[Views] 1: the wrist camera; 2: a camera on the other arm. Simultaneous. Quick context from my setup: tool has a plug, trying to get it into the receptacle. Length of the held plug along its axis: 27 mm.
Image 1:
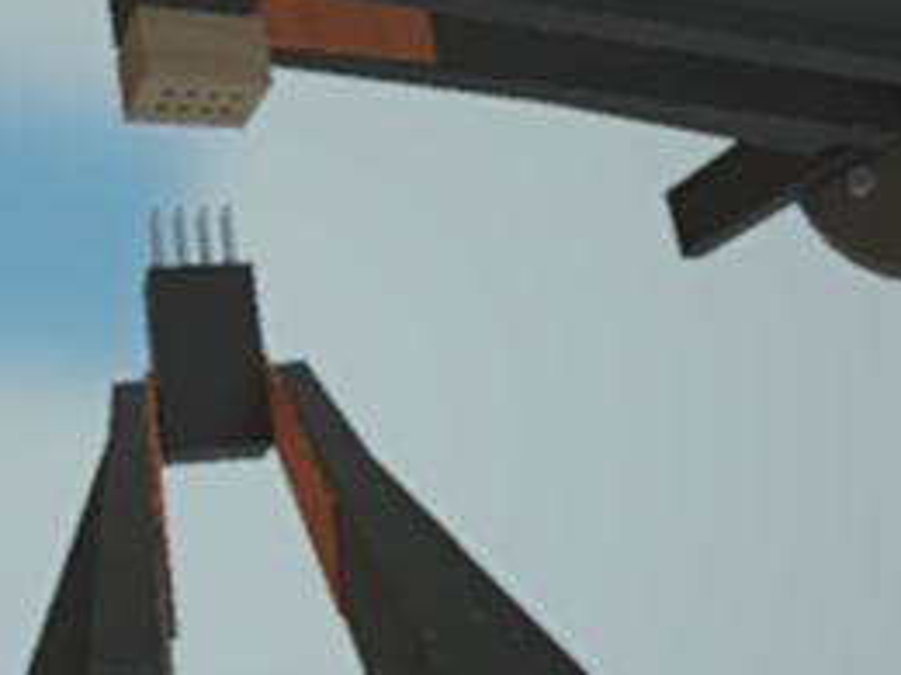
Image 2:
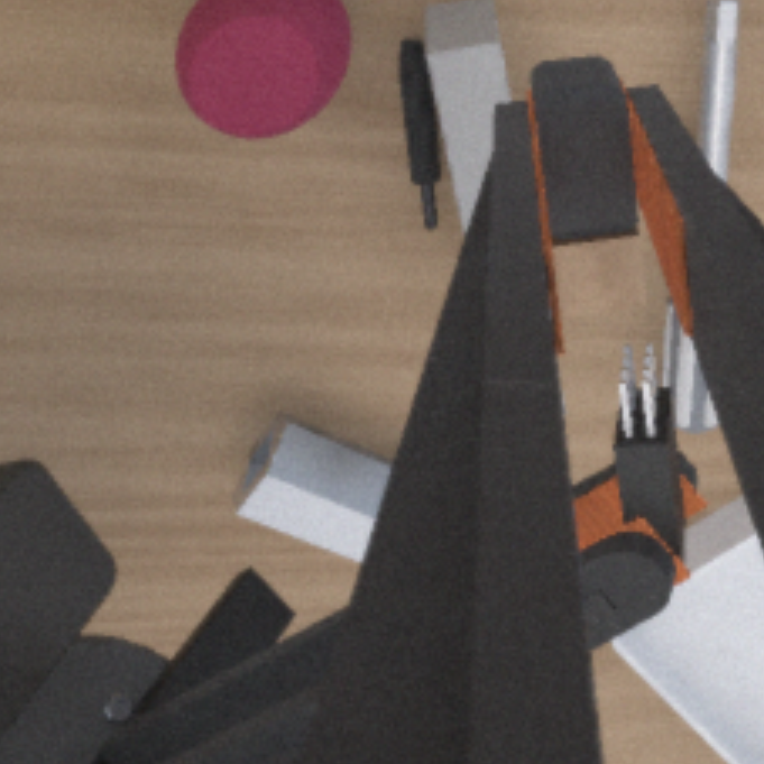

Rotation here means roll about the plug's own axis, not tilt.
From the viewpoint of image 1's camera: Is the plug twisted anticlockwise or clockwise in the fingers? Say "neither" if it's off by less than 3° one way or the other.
Clockwise
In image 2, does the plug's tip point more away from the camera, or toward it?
Toward
